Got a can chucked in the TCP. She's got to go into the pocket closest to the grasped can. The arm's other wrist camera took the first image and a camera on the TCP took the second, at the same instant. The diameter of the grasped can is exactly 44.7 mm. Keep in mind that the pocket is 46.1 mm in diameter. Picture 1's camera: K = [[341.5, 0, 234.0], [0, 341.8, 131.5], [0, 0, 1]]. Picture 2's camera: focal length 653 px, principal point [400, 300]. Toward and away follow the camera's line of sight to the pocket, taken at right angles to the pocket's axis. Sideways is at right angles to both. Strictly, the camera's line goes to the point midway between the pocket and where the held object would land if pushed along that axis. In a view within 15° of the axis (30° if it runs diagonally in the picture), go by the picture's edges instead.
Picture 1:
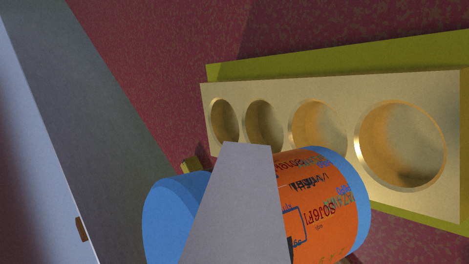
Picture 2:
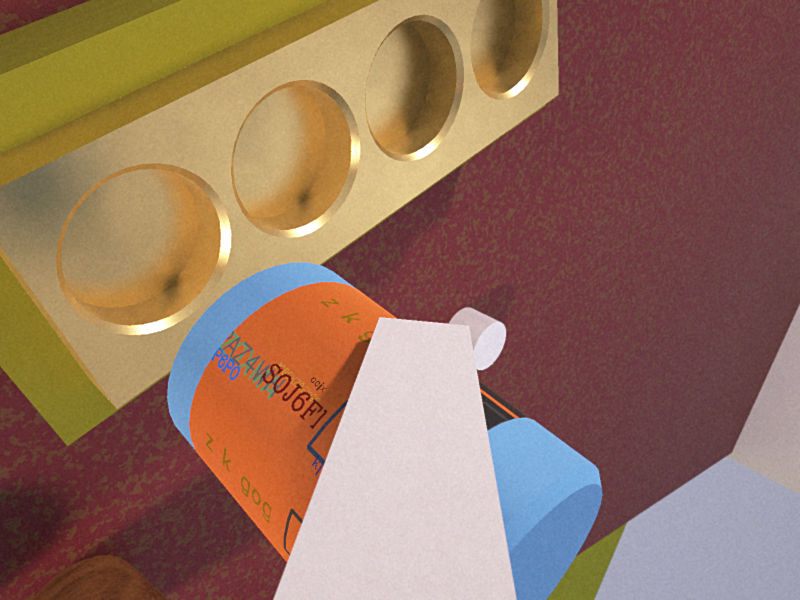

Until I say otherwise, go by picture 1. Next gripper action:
Swing the can's tail end 4° down in the image and 6° away from the camera, pivoting on its leading end. Move the can 6.9 mm up in the image and 2.9 mm away from the camera. Then push it straight in.
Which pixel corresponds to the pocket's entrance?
[395, 146]
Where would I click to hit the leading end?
[322, 199]
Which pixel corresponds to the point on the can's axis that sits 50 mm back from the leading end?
[224, 237]
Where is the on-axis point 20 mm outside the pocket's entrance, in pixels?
[373, 157]
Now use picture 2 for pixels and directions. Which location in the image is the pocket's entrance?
[151, 252]
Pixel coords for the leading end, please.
[264, 353]
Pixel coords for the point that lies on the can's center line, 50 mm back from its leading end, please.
[432, 512]
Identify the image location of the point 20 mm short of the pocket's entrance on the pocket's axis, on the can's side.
[187, 277]
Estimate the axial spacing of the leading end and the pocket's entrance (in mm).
65.5 mm
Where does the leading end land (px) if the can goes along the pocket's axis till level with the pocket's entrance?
[125, 251]
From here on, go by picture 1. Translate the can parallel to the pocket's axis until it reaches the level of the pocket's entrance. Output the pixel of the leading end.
[406, 156]
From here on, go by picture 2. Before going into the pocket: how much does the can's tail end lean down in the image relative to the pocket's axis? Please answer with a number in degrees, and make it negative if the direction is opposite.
5
